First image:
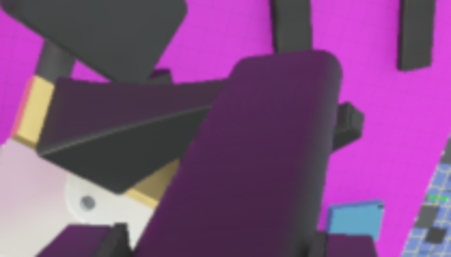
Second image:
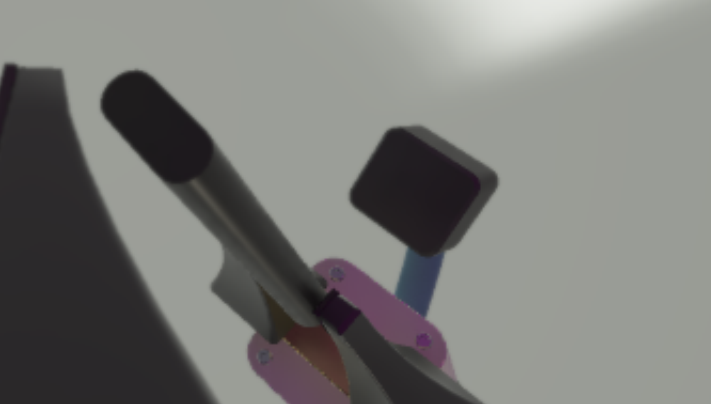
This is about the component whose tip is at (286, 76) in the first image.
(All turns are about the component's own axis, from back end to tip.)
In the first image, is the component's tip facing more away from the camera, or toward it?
away
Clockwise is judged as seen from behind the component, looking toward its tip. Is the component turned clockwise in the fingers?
no
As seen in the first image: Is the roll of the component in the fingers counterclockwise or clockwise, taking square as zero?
counterclockwise
